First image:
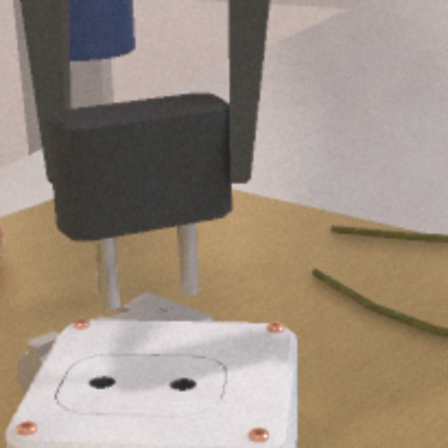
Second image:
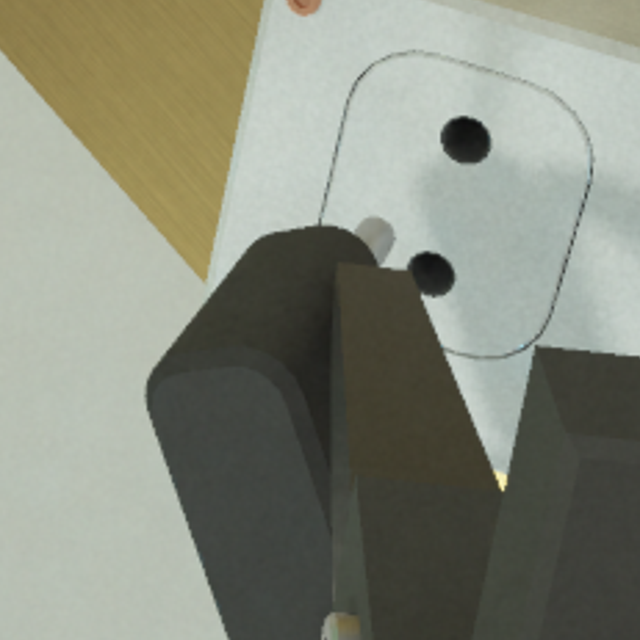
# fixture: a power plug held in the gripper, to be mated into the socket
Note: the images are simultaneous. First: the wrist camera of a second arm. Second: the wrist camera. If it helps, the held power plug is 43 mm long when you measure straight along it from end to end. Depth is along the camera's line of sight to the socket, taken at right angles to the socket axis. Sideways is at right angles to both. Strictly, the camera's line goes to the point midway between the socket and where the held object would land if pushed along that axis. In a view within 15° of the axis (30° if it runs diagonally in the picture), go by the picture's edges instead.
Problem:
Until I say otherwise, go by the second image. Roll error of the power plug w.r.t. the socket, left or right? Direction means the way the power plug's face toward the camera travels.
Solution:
left
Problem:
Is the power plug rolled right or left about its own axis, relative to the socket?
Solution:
left
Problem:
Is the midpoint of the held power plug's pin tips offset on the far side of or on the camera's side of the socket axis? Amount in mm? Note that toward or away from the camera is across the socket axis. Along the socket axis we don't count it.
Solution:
far side, 3 mm
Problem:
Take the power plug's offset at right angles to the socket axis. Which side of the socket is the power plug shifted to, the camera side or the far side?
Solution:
The far side, 3 mm.
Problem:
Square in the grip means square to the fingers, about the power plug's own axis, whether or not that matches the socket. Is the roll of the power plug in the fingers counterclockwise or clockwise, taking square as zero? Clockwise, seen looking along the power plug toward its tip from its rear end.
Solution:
counterclockwise
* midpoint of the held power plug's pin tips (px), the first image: (150, 299)
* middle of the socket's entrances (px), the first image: (142, 383)
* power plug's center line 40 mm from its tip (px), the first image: (140, 122)
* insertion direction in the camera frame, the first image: [0.02, 0.89, 0.45]
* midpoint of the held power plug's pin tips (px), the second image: (402, 311)
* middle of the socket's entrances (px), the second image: (447, 208)
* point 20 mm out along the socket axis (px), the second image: (409, 283)
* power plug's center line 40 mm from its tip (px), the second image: (286, 545)
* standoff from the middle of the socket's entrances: 21 mm
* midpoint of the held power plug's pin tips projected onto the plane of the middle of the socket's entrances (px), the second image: (443, 230)
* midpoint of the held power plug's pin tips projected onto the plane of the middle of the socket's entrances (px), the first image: (155, 383)
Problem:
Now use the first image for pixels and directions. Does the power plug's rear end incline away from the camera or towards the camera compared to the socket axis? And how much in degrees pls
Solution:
0°
